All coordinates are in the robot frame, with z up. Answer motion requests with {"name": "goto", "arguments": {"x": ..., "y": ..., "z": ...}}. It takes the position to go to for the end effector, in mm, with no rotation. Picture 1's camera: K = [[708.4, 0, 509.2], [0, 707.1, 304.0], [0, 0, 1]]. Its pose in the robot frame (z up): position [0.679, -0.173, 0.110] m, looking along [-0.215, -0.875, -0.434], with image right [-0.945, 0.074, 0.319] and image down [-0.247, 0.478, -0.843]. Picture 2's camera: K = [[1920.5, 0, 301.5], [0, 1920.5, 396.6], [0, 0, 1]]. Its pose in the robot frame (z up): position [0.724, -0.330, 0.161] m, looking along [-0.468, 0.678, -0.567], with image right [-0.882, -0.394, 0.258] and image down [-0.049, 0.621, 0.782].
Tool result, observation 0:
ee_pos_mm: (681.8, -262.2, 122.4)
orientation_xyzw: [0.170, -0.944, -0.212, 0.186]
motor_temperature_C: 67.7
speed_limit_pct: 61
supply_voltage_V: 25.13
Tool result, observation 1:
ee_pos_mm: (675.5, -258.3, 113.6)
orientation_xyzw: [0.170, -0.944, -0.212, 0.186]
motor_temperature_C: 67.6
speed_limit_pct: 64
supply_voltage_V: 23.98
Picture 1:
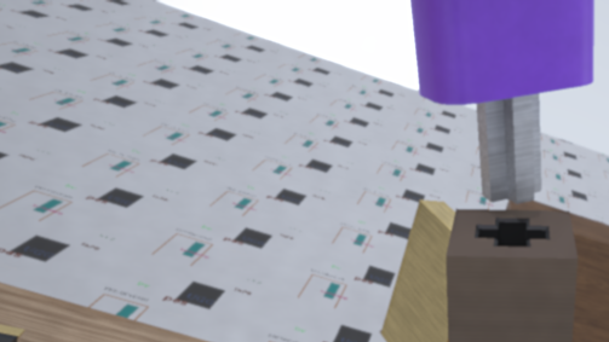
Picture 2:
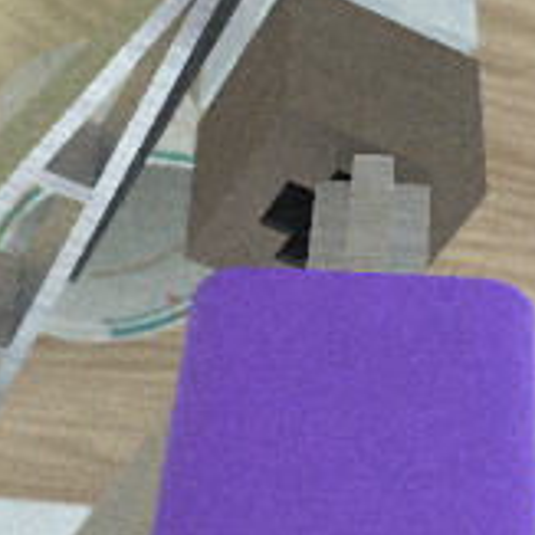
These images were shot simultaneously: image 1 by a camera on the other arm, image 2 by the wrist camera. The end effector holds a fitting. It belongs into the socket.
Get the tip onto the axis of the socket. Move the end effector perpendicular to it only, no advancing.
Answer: {"name": "goto", "arguments": {"x": 675.8, "y": -252.7, "z": 113.5}}

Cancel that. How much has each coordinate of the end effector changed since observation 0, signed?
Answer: (-6.3, 3.9, -8.8)

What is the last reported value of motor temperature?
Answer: 67.6 C

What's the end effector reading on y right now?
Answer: -258.3 mm
